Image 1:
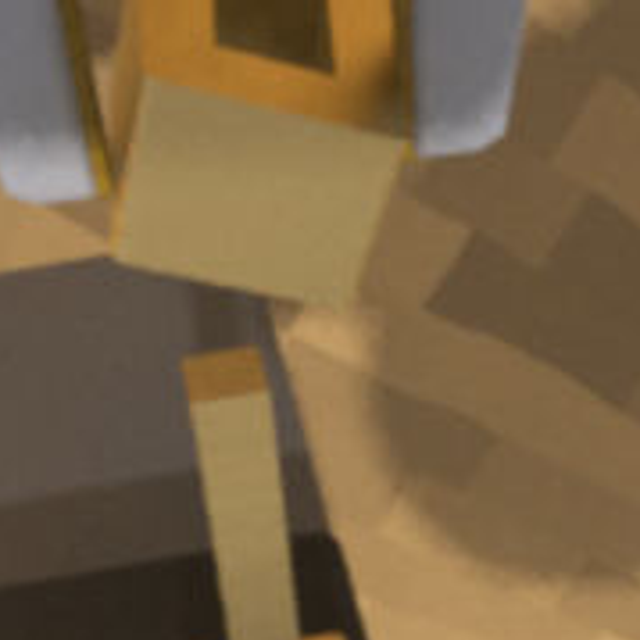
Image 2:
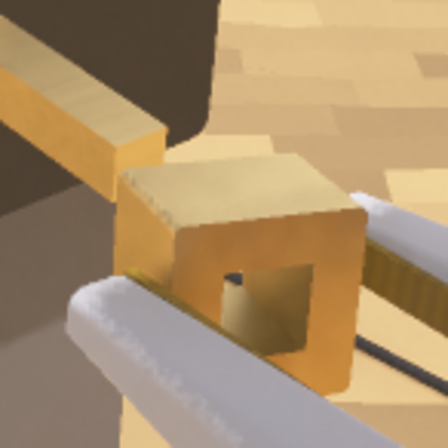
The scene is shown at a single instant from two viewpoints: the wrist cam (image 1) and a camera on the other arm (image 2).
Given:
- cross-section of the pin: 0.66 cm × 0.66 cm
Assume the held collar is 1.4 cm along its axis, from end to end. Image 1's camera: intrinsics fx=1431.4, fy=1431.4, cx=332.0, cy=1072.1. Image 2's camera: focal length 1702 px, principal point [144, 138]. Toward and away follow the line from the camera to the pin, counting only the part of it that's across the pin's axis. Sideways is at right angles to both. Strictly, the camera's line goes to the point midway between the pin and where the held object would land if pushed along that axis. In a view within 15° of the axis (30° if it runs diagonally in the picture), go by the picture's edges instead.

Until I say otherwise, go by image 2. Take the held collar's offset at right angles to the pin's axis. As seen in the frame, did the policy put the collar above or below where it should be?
Below
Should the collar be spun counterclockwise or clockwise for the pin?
Counterclockwise
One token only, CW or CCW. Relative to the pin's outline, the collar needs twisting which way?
CCW
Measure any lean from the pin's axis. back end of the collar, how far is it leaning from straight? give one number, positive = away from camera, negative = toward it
-21°
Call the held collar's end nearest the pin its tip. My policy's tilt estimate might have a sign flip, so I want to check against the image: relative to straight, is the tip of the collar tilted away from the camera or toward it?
The tip is tilted away from the camera.
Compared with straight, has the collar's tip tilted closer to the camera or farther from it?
Farther from the camera.
